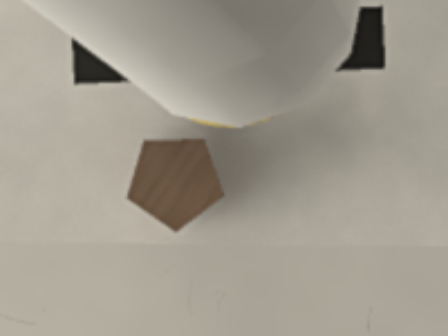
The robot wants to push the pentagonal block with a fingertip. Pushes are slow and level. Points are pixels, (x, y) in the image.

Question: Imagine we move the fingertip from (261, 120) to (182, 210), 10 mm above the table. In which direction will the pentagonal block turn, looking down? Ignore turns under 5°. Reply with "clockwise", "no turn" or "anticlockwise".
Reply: clockwise
